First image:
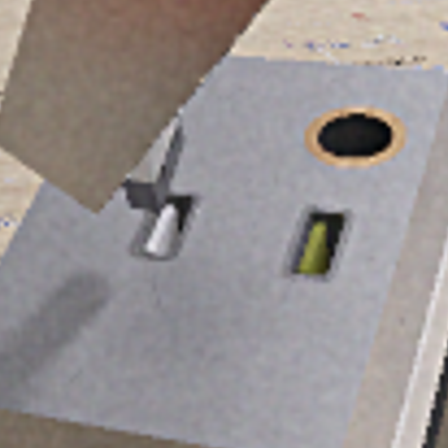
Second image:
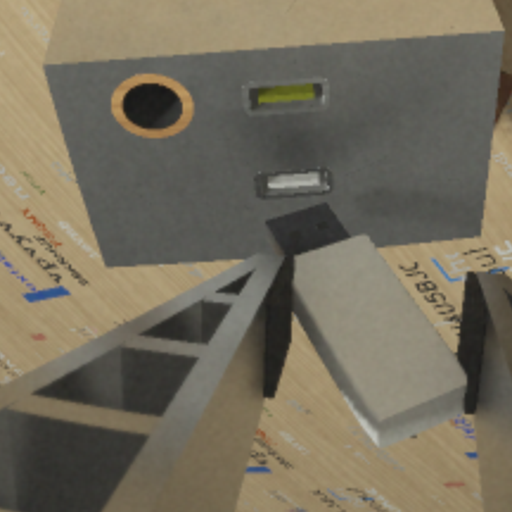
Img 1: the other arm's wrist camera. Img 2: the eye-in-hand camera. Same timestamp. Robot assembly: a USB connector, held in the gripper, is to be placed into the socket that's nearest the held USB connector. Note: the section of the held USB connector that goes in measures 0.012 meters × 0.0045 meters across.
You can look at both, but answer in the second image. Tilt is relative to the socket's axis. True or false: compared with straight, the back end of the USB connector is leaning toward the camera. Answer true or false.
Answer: true

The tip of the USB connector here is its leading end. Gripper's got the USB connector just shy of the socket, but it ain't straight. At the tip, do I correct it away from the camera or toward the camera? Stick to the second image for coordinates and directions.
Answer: Toward

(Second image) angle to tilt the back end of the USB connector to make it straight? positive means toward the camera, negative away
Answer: -5°

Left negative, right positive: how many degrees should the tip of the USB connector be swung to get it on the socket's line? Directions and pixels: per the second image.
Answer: 20°
